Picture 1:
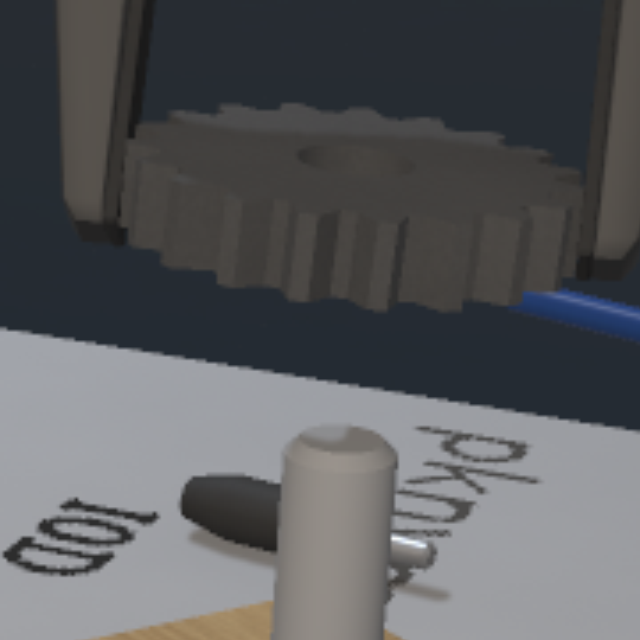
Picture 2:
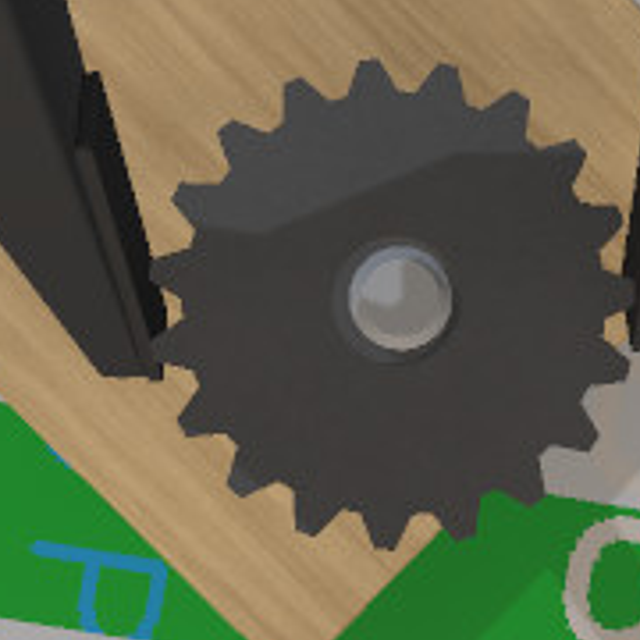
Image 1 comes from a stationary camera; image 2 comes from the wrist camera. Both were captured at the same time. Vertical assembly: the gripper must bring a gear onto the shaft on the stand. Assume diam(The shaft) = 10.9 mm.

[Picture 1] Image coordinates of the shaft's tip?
(341, 439)
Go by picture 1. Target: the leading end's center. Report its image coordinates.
(345, 243)
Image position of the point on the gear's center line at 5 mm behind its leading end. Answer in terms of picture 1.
(352, 191)
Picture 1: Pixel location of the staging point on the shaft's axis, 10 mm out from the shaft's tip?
(349, 338)
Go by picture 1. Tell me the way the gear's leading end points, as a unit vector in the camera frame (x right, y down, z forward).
[-0.07, 0.91, 0.40]
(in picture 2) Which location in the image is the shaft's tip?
(401, 298)
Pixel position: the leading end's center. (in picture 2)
(392, 302)
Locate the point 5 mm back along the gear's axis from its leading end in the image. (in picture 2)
(395, 301)
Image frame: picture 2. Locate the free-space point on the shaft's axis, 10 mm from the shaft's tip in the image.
(402, 299)
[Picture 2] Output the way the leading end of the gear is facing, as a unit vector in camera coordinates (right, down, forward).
[-0.10, 0.07, 0.99]
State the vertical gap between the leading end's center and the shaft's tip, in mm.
19
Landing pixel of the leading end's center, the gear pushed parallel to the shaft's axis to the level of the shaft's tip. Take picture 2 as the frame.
(391, 298)
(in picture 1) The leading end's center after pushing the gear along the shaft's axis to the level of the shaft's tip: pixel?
(331, 438)
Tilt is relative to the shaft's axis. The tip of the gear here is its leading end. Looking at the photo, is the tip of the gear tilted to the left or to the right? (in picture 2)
To the left.
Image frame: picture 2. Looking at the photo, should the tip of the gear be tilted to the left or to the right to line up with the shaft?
To the right.
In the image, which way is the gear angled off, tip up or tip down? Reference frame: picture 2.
Tip down
